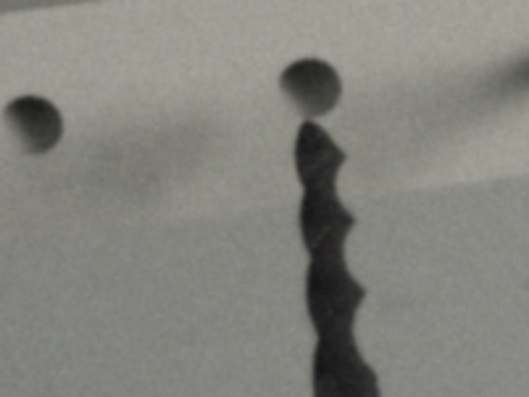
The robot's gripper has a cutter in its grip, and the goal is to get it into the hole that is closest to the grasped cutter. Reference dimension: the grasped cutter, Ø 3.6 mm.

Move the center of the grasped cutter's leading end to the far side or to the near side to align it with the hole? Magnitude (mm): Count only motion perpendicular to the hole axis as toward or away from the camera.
0.1 mm to the far side
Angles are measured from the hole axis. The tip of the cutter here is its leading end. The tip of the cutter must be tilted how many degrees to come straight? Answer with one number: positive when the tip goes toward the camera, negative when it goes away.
+2°
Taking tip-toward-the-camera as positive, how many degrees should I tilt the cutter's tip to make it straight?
2 degrees
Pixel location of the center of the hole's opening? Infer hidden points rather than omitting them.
(309, 88)
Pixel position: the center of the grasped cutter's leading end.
(318, 139)
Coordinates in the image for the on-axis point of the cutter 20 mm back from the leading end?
(334, 285)
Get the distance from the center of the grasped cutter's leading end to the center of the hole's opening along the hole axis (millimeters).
8.4
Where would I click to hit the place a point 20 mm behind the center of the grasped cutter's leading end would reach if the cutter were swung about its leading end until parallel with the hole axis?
(342, 295)
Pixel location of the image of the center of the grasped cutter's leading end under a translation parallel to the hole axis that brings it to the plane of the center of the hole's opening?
(310, 86)
